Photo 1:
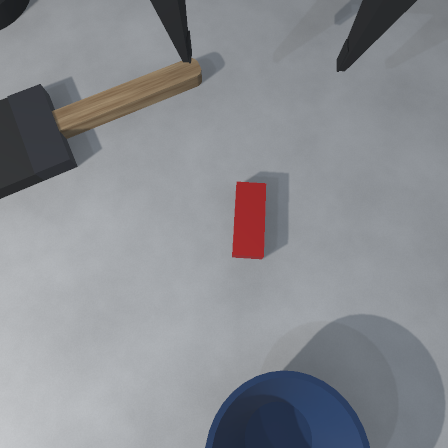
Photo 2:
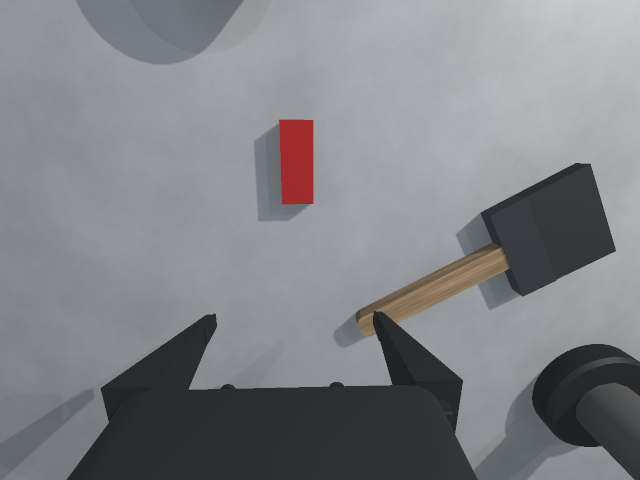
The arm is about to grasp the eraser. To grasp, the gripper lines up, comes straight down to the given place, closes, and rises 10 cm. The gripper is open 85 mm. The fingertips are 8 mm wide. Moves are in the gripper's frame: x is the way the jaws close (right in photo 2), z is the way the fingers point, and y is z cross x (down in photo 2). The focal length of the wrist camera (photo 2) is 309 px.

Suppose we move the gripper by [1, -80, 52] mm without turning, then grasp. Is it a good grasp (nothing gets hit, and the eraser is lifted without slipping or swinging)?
No.

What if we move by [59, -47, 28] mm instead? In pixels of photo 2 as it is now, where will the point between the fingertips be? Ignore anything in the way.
[394, 222]

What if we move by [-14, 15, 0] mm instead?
[271, 342]
